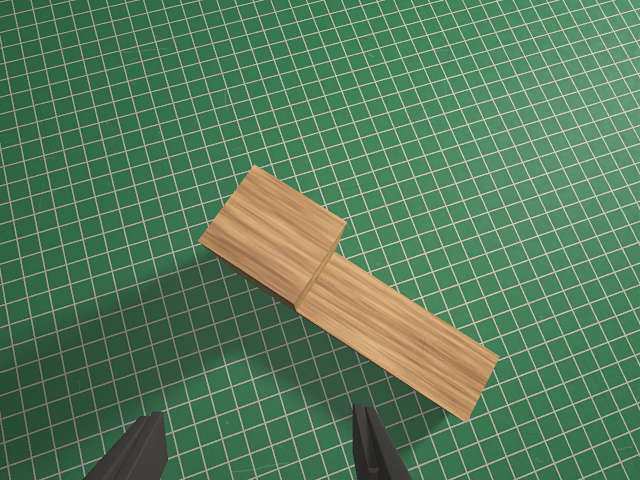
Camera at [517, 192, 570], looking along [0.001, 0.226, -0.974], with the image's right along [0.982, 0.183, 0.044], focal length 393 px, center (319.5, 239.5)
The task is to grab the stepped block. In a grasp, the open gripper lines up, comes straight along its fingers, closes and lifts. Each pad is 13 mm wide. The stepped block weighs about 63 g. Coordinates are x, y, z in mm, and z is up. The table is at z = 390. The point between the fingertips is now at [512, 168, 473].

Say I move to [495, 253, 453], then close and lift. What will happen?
The fingers miss it, and close on air.
